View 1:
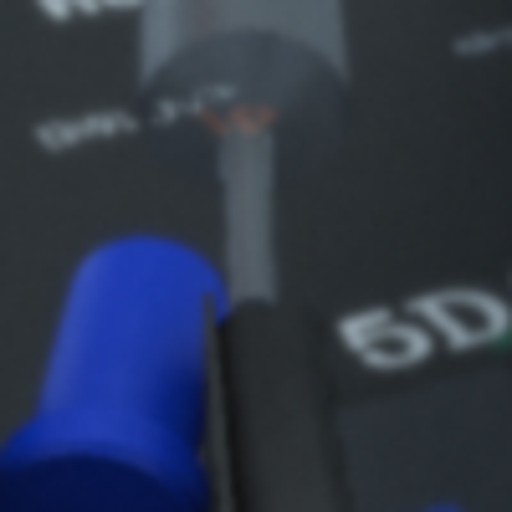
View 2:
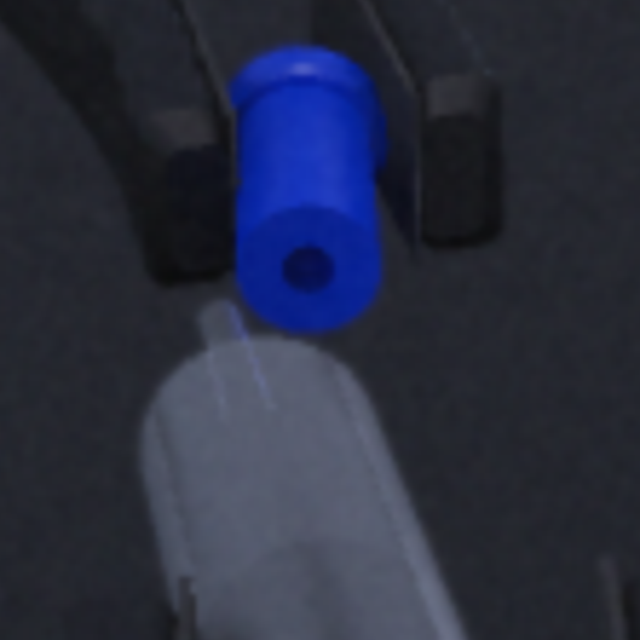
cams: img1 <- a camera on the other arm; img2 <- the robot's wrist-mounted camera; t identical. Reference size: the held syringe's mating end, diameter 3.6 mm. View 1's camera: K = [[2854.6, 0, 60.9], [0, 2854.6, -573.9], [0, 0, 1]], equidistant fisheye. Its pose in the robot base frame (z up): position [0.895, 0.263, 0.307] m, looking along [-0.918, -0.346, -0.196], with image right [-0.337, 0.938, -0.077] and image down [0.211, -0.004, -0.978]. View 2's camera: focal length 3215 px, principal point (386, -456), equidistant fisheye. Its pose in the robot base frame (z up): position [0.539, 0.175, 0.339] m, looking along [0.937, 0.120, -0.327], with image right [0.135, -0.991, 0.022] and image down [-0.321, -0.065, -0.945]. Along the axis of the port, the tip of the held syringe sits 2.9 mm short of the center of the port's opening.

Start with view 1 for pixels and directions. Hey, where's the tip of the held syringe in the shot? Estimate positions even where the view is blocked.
(252, 312)
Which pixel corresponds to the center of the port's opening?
(148, 304)
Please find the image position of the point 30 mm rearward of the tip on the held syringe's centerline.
(243, 60)
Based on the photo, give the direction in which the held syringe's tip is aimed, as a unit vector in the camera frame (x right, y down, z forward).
[-0.03, 0.38, -0.92]
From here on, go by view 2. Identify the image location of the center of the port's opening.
(308, 269)
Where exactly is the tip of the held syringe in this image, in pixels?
(219, 318)
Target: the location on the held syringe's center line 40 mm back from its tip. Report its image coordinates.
(294, 560)
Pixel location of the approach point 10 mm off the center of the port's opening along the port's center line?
(311, 336)
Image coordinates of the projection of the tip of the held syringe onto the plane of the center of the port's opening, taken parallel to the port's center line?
(219, 299)
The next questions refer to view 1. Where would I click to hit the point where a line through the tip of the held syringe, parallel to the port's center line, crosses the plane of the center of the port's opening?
(248, 335)
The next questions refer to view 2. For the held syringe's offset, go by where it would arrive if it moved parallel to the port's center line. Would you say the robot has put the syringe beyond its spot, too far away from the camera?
Yes
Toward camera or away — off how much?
2.4 mm away from the camera.
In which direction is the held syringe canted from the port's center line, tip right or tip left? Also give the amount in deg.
left, 6.9°
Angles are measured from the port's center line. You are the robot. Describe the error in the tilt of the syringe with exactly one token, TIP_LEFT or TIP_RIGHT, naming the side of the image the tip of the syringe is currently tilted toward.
TIP_LEFT
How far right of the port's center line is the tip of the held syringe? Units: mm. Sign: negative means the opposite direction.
-6.6
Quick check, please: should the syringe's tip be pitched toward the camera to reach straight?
Yes
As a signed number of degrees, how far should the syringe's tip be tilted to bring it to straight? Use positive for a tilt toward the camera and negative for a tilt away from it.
+6.7°
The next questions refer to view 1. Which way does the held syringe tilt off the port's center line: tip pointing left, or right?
right
